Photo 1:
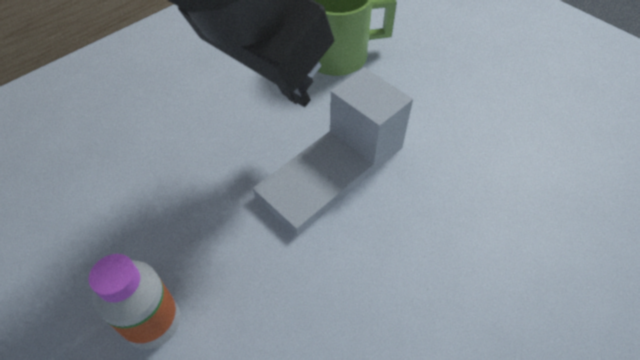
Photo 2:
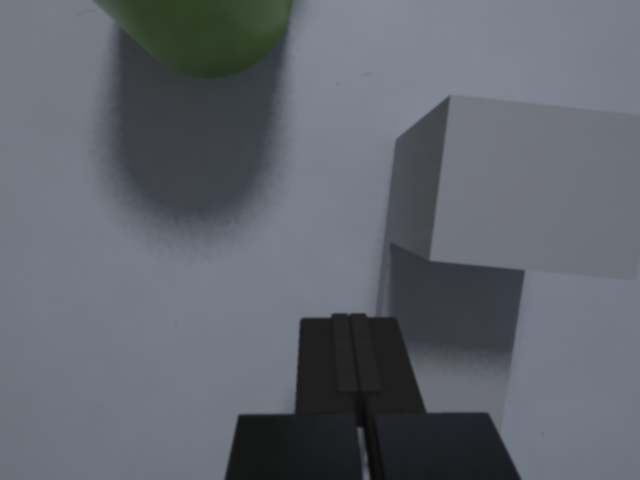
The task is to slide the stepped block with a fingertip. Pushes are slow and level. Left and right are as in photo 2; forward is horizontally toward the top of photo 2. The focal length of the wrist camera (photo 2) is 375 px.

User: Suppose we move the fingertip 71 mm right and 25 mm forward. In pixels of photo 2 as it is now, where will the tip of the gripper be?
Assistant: [589, 247]

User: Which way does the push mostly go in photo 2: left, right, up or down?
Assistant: right

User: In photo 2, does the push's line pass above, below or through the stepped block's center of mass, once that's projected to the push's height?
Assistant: Through it

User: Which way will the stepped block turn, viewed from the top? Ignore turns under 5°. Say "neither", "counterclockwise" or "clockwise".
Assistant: neither

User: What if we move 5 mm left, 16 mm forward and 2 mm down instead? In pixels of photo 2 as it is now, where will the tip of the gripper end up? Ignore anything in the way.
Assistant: [330, 276]

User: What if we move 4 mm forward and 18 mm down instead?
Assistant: [343, 300]

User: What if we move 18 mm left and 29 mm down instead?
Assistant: [292, 304]

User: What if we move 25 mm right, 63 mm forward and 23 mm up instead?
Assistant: [470, 89]

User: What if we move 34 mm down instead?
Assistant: [340, 301]

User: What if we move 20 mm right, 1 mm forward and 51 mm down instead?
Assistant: [383, 289]

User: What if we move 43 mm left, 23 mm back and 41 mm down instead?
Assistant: [235, 351]
